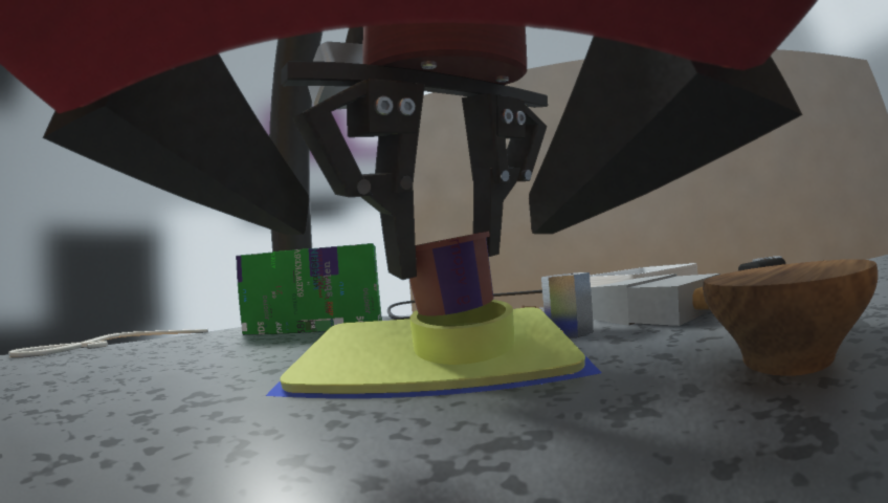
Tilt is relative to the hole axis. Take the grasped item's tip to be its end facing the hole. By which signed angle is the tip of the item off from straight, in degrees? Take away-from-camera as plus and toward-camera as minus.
-3°
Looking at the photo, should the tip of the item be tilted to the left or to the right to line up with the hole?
To the left.
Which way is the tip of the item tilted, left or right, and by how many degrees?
Right, 6 degrees
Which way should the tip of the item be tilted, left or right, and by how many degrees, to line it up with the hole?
Left, 6 degrees
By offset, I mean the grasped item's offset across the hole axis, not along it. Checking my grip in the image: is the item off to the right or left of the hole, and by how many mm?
Left, 2 mm
